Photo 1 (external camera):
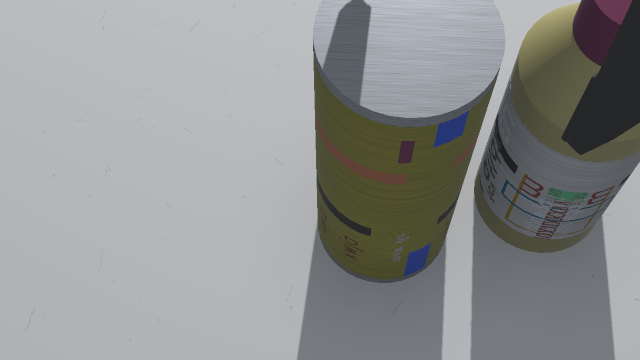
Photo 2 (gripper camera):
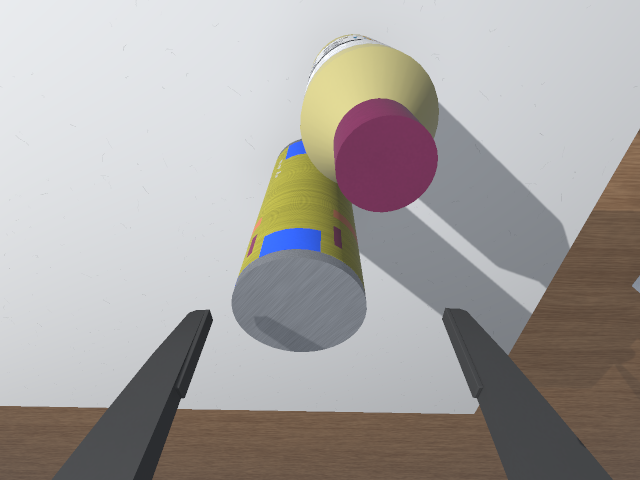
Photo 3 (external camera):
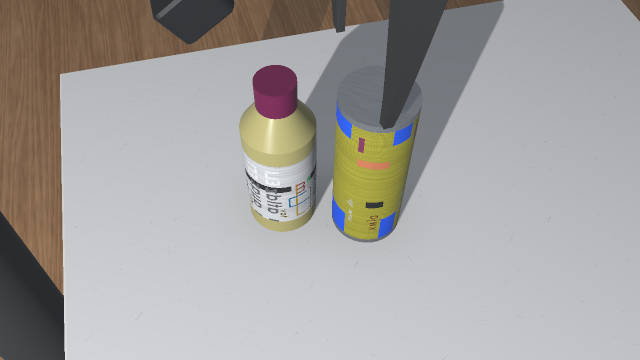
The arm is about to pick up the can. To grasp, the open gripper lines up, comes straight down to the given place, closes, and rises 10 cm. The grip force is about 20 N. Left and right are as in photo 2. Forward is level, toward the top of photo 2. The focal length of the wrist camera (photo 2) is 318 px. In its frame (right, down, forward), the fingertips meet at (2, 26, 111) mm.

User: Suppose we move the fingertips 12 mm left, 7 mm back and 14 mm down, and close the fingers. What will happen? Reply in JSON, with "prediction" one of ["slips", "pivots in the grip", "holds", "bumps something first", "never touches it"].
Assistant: {"prediction": "holds"}

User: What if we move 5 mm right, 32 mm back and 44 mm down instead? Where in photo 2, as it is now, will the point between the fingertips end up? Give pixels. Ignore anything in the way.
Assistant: (334, 292)

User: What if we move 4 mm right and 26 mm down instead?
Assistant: (335, 265)

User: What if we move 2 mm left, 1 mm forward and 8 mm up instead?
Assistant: (321, 330)

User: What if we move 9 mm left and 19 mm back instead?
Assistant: (303, 347)

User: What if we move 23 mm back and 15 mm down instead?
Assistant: (325, 323)

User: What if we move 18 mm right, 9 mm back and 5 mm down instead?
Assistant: (374, 319)

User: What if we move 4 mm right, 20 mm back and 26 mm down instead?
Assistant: (334, 300)
